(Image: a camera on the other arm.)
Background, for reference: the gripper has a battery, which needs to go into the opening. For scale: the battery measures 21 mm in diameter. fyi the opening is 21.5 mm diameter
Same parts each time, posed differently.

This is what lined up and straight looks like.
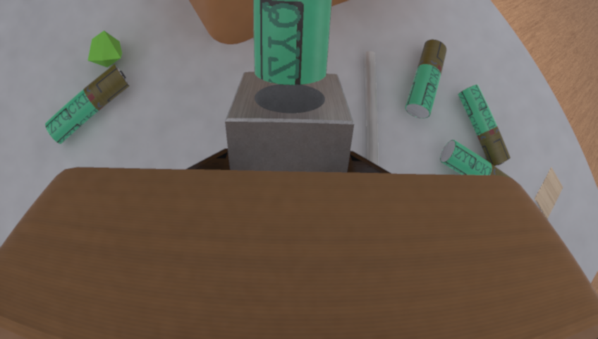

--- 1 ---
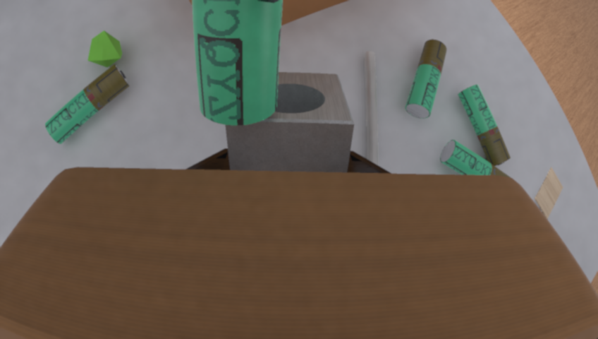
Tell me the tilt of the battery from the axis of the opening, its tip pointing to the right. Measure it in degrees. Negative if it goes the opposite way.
-2
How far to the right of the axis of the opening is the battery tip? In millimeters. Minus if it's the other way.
-14.8
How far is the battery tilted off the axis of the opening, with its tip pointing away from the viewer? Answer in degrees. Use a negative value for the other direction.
3
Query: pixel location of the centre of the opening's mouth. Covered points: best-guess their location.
(289, 96)
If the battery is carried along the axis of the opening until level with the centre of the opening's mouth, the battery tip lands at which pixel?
(238, 113)
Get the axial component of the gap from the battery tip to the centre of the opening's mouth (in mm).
2.4 mm

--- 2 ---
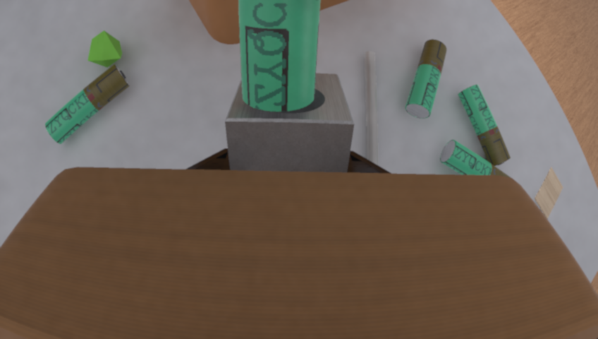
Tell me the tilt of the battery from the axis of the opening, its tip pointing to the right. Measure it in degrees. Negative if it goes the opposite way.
0
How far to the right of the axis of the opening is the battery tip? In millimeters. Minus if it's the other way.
-3.4
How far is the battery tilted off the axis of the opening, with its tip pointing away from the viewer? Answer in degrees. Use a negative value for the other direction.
0
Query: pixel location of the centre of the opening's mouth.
(289, 96)
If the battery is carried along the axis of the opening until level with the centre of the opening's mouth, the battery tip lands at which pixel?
(278, 101)
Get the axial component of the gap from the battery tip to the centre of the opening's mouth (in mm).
1.8 mm
